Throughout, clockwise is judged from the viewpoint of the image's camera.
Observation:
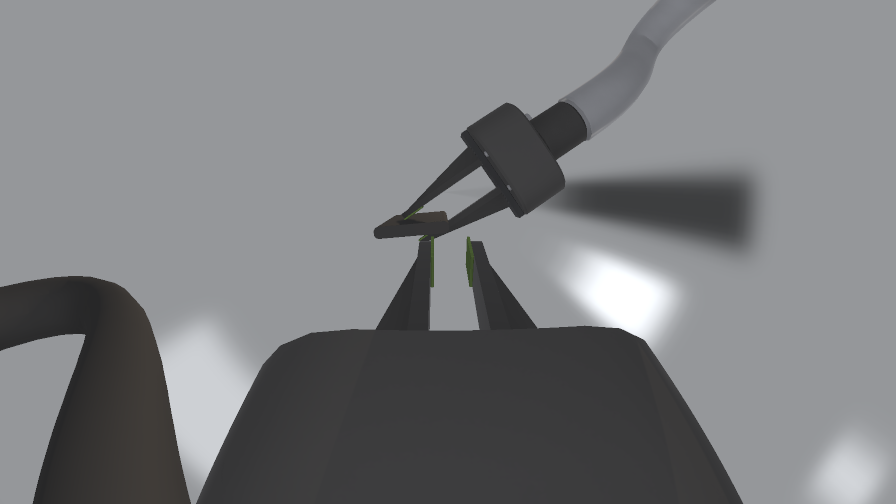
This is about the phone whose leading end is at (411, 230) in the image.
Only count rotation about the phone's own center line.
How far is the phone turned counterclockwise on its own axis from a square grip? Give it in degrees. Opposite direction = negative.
-30.1

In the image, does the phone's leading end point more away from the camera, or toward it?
Toward

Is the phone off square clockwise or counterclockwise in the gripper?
Clockwise
